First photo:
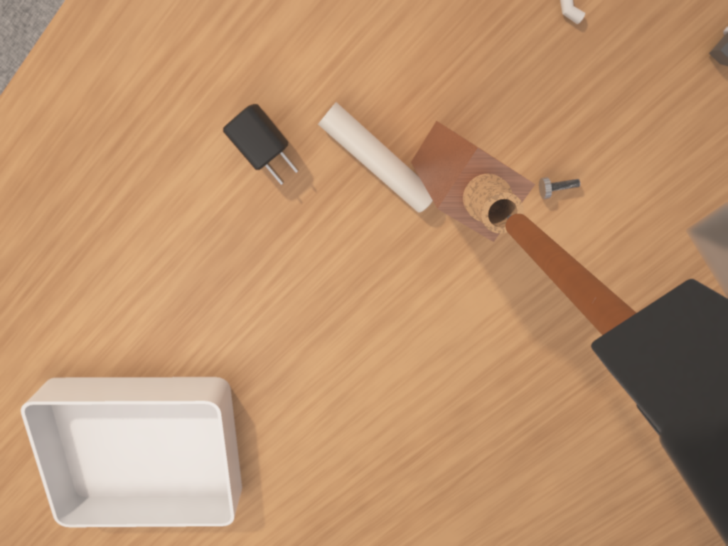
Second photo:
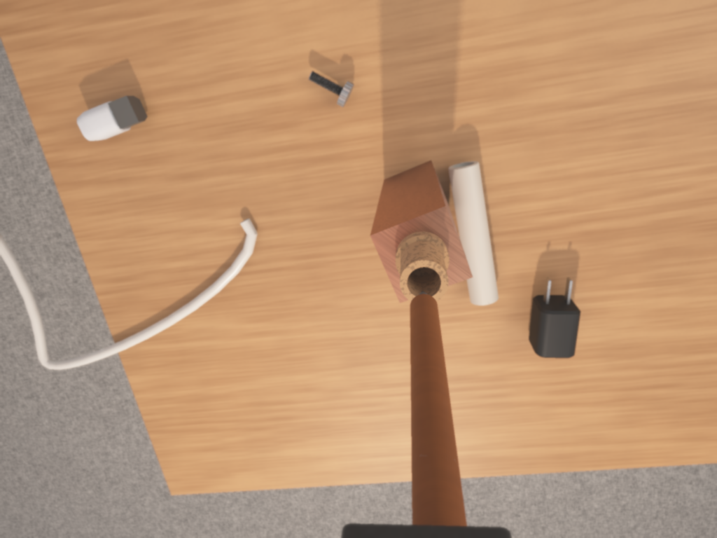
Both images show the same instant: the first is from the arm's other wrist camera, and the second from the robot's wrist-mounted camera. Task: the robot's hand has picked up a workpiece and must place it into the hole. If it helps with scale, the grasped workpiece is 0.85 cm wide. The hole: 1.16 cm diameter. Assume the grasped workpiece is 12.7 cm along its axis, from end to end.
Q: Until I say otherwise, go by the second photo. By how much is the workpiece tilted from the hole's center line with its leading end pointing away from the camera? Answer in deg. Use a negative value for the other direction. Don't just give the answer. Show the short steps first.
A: If it were straight, the workpiece would be seen about 23° from end-on
It's seen about 23° from end-on
Its back end leans 23 - 23 = 0°
Answer: 0
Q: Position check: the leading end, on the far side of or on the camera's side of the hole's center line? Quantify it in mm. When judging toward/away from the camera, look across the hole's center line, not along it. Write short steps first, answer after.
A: The second photo: leading end at (422, 292), hole at (424, 282)
The first photo: leading end at (508, 216), hole at (502, 213)
Let g be the gap along the axis, d the offset away from the second photo's camera, and s the offset to the right in the second photo
s ≈ -0.7 mm
In the second photo it looks 3.0 mm out along the axis: 0.38 g + 0.93 d = 3.0
In the first photo it looks 2.4 mm out along the axis: 0.38 g - 0.92 d - 0.07 s = 2.4
Solving: g = 7.0 mm, d = 0.4 mm
Answer: Far side, 0.4 mm
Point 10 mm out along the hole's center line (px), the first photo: (509, 220)
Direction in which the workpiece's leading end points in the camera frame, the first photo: [-0.01, -0.38, 0.93]
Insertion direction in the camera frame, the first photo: [-0.01, -0.38, 0.93]
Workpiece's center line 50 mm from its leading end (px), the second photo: (428, 376)
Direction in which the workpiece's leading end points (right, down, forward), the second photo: [0.09, -0.35, 0.93]
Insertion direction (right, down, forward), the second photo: [0.09, -0.35, 0.93]
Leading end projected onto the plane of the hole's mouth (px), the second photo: (422, 283)
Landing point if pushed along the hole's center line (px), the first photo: (503, 211)
